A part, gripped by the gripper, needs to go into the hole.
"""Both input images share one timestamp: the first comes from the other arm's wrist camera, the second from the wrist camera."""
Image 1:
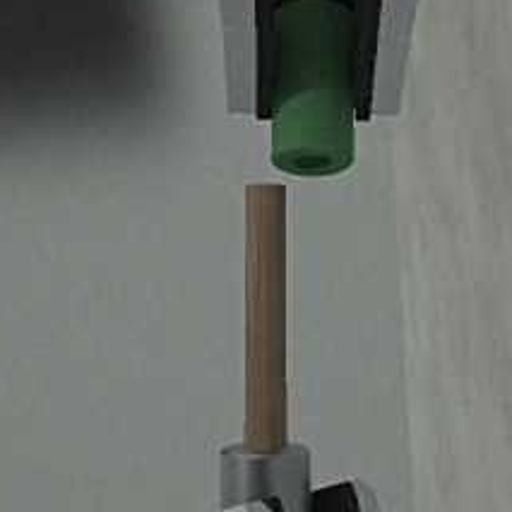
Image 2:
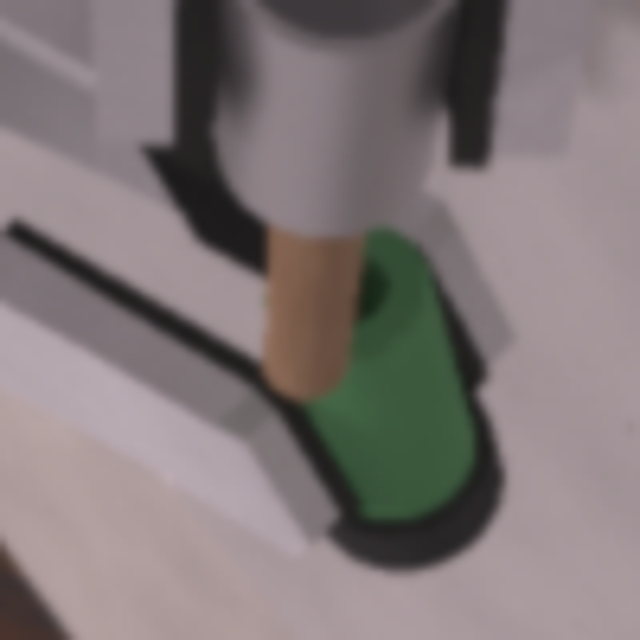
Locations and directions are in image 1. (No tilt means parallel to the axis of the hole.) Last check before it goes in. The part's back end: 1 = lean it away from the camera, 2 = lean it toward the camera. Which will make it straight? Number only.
2

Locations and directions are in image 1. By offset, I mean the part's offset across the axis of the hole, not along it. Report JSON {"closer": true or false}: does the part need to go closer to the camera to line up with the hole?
{"closer": true}

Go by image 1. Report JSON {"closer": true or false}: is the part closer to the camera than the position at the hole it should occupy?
{"closer": false}

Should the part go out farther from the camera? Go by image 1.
No

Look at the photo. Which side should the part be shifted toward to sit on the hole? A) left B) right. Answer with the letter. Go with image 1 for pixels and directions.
B

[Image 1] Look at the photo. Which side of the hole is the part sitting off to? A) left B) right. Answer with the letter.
A

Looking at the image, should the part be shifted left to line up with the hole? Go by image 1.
No
